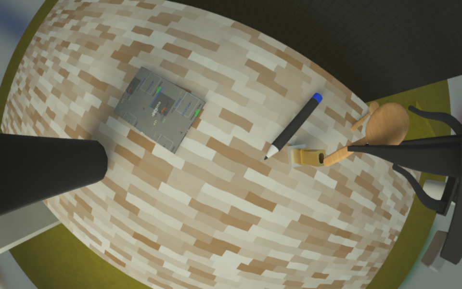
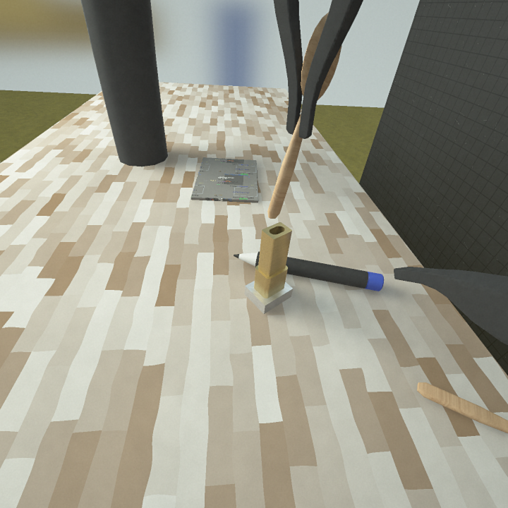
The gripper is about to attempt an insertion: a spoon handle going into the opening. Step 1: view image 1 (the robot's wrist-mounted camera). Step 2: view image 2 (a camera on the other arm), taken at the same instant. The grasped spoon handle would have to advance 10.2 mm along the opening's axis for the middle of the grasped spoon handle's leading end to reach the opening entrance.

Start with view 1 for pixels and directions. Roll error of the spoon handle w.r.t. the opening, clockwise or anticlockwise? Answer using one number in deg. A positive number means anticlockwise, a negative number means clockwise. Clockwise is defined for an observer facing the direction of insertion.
0
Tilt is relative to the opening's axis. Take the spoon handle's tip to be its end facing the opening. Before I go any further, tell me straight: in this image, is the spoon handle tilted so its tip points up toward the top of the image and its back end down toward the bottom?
No
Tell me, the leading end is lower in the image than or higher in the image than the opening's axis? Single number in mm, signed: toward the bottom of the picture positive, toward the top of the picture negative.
4
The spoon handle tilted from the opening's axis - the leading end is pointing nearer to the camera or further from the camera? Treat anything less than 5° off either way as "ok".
Further
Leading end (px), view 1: (324, 162)
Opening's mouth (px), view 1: (321, 158)
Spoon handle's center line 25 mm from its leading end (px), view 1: (336, 156)
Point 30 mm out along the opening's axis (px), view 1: (337, 160)
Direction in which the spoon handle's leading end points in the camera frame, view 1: [0.04, 0.32, 0.95]
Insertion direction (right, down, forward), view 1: [-0.07, 0.01, 1.00]
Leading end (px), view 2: (272, 217)
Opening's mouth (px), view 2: (277, 230)
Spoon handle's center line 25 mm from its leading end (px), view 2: (283, 181)
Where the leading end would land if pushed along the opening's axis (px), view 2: (270, 230)
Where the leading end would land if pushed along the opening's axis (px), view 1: (319, 161)
